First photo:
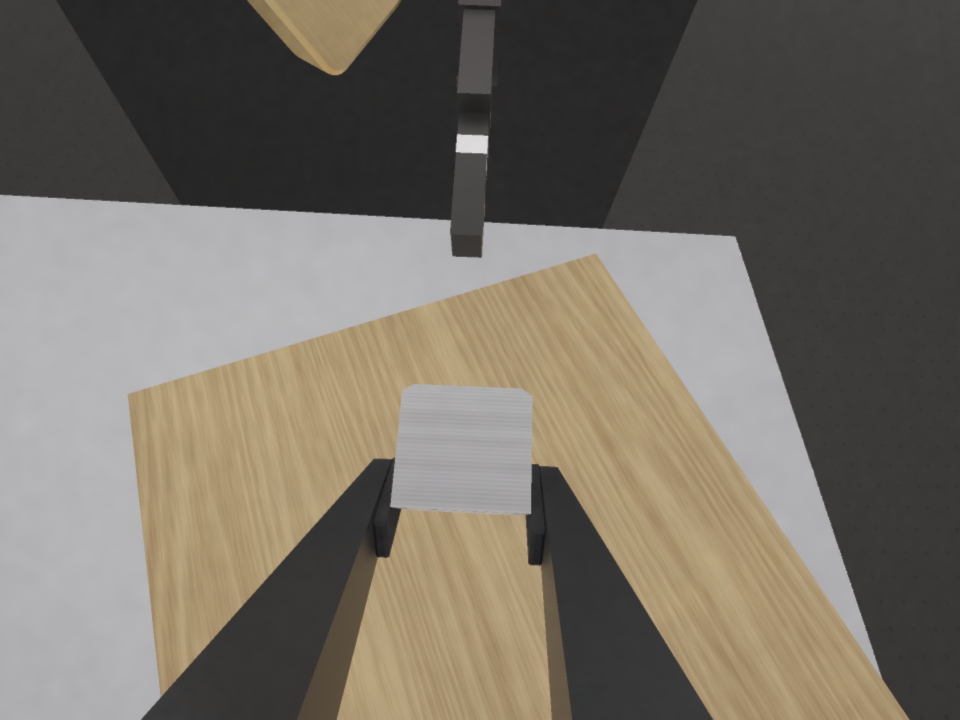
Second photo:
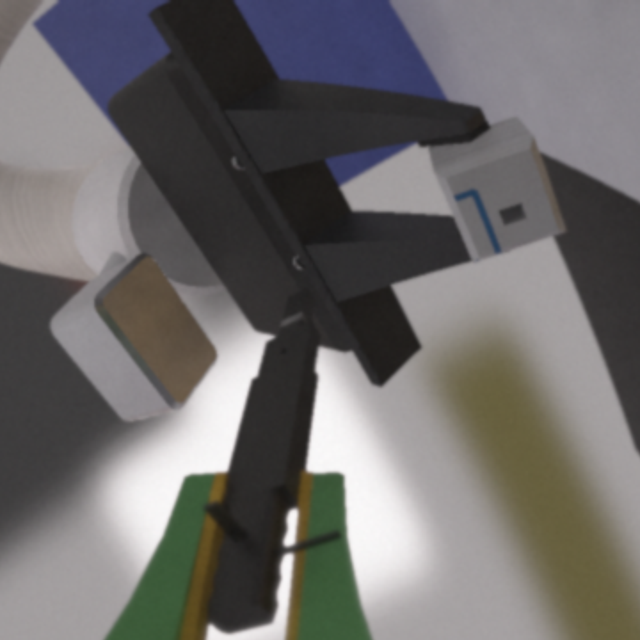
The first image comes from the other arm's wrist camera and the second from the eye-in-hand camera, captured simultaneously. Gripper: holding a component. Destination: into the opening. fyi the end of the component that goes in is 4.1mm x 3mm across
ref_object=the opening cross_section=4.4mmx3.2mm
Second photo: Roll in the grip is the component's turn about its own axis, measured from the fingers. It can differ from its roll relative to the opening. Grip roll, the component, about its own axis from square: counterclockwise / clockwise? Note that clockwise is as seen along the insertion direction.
Counterclockwise
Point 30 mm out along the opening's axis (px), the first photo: [490, 247]
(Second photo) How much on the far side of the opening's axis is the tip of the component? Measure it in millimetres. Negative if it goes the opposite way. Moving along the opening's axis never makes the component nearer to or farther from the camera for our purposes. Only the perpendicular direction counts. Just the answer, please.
12.2
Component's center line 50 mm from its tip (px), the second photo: [262, 492]
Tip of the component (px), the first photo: [466, 246]
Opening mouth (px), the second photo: [512, 214]
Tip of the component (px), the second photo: [302, 298]
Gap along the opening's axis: 5.0 mm
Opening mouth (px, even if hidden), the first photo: [483, 400]
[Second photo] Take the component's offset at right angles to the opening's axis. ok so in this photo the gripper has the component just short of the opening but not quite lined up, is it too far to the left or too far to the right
too far to the left
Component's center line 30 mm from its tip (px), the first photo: [481, 18]
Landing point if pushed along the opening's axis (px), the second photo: [304, 285]
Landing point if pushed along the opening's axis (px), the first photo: [463, 293]
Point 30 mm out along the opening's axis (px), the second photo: [547, 290]
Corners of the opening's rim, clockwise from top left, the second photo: [498, 210], [521, 202], [526, 218], [504, 225]
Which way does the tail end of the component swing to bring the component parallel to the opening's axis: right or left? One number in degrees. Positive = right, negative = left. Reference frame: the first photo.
0
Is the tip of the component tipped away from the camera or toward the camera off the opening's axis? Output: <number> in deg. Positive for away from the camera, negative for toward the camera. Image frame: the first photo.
0
